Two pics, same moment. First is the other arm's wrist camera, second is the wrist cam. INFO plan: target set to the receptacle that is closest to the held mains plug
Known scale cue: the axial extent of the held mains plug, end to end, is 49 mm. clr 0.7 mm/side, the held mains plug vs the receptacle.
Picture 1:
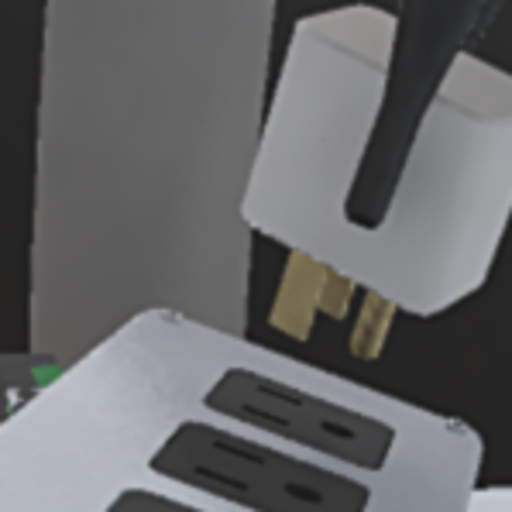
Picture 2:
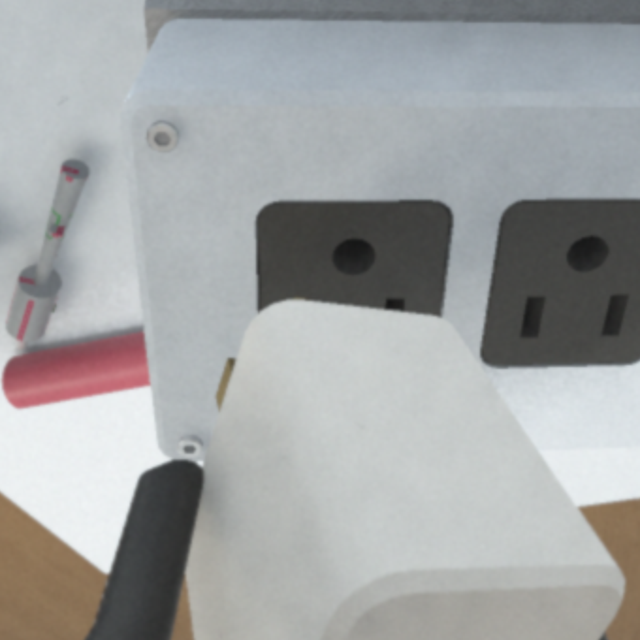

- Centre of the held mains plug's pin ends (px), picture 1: (332, 335)
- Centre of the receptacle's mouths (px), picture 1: (302, 416)
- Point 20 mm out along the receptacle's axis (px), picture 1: (344, 302)
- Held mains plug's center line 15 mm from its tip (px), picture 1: (359, 256)
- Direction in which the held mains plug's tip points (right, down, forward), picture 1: [-0.35, 0.81, 0.47]
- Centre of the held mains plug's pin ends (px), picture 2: (283, 348)
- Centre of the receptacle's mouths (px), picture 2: (352, 291)
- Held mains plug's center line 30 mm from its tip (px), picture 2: (351, 536)
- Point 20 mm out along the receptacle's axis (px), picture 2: (366, 384)
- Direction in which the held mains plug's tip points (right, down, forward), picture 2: [-0.28, -0.48, 0.83]
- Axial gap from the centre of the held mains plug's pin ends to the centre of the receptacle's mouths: 12 mm
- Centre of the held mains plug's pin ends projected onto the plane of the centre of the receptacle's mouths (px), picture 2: (282, 296)
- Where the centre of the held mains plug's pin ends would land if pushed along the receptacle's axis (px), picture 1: (309, 399)
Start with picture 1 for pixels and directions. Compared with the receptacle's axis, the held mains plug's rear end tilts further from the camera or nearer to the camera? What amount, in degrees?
Nearer, 12 degrees
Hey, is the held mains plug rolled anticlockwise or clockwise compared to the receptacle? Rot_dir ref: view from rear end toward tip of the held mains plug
Clockwise
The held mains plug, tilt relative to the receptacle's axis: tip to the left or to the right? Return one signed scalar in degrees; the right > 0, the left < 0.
1
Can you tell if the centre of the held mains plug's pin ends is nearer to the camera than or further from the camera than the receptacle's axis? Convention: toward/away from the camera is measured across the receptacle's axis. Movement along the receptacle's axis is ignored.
Further
